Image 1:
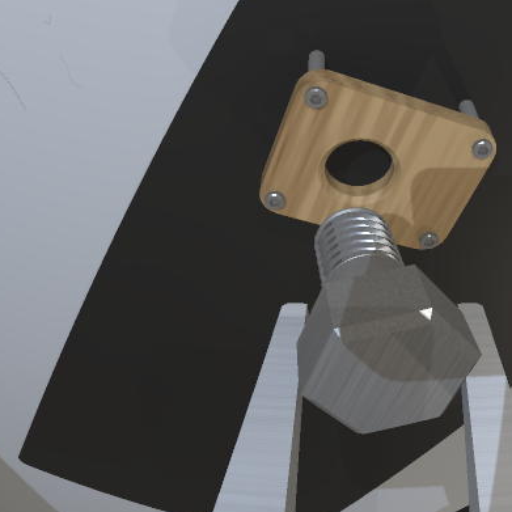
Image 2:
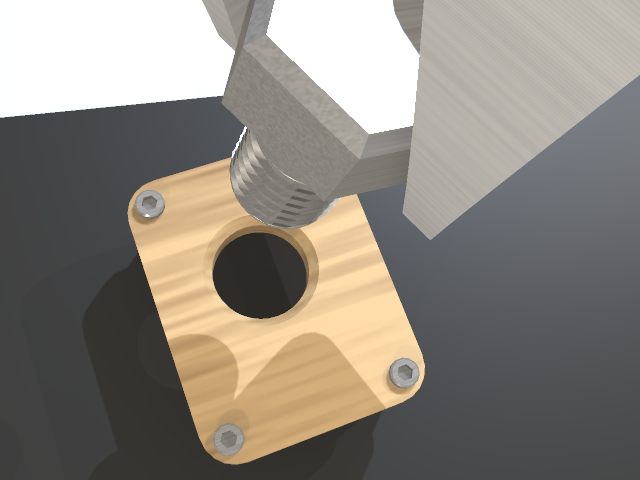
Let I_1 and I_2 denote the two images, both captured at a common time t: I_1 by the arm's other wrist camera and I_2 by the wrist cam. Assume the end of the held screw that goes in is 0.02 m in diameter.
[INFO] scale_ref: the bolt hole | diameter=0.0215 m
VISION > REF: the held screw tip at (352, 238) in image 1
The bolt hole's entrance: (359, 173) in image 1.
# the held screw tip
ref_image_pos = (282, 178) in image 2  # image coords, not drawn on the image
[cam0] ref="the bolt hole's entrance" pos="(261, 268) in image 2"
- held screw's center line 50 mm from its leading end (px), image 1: (393, 379)
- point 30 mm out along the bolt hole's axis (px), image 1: (365, 239)
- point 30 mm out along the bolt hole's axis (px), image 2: (268, 225)
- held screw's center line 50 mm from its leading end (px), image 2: (387, 23)
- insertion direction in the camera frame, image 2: [-0.11, 0.29, 0.95]
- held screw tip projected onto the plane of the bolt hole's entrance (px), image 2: (271, 239)
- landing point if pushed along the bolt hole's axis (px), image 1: (347, 157)
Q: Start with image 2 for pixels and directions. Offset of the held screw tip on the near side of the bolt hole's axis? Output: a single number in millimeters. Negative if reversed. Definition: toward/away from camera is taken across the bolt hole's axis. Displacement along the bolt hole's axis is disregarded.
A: -7
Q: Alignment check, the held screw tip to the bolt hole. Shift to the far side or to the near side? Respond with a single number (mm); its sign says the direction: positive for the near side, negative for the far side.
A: 7
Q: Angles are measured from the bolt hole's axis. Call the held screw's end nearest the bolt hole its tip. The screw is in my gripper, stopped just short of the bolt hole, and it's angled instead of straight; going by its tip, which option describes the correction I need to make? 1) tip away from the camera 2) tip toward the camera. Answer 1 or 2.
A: 1
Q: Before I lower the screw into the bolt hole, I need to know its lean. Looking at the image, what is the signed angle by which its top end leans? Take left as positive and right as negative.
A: -10°
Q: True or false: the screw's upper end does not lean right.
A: false
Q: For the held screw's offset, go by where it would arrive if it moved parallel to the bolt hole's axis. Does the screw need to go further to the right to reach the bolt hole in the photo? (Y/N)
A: N
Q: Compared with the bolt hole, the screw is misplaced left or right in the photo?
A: Right
